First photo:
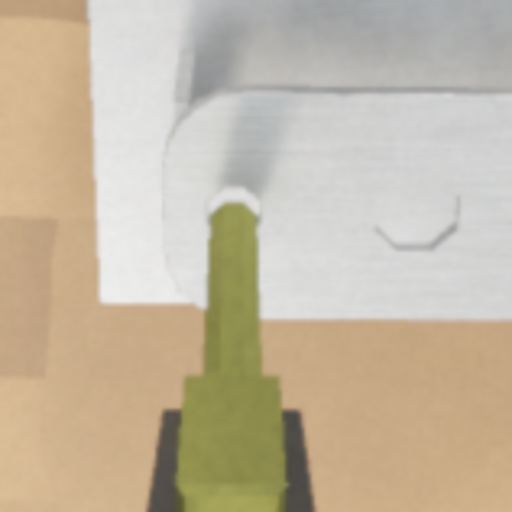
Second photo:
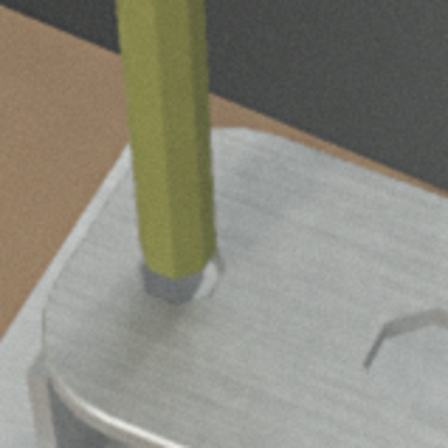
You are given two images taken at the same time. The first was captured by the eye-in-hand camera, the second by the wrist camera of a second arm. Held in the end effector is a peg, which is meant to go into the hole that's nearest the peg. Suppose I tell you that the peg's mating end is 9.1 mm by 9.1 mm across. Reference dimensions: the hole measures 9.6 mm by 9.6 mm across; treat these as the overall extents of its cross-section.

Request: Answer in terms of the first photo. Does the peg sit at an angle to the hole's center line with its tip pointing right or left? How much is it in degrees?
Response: 0.0°
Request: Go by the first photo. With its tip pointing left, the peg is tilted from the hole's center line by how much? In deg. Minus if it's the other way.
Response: 0.0
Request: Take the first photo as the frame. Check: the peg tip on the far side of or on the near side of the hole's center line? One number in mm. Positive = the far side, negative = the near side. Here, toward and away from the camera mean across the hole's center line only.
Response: 0
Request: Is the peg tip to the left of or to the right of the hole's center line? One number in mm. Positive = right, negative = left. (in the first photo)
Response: 0
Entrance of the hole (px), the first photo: [234, 212]
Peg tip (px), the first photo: [233, 223]
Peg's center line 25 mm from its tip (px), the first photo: [232, 288]
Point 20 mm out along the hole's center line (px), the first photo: [233, 261]
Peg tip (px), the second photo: [178, 247]
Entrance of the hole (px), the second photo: [180, 267]
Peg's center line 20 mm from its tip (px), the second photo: [170, 148]
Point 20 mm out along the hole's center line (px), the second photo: [173, 170]
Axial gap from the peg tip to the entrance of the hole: 4 mm
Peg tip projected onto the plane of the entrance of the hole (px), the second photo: [179, 267]
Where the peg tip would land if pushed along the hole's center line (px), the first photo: [233, 213]
